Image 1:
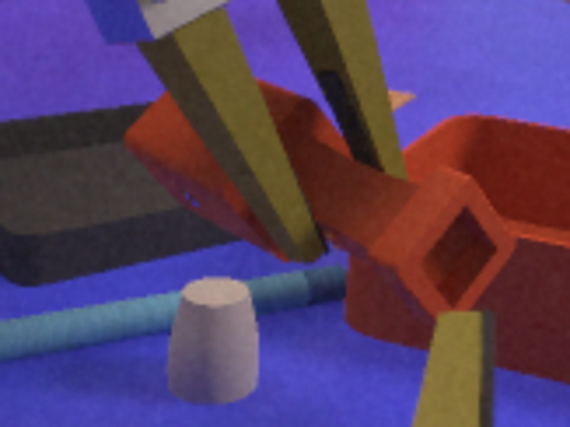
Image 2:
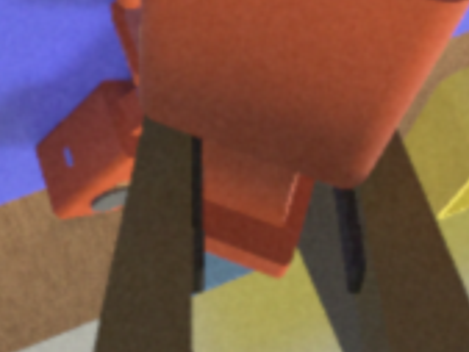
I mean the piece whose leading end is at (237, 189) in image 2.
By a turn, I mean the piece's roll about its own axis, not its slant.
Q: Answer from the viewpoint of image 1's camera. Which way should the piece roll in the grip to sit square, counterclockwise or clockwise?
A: Clockwise
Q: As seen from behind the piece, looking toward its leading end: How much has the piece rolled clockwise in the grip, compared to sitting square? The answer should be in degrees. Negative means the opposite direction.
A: 19.8
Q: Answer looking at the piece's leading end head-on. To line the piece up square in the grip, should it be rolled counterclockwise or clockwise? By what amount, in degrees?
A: Clockwise, 19.8°
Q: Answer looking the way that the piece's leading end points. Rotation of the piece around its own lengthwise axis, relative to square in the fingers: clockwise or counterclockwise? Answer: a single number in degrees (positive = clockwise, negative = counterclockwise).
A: 19.8
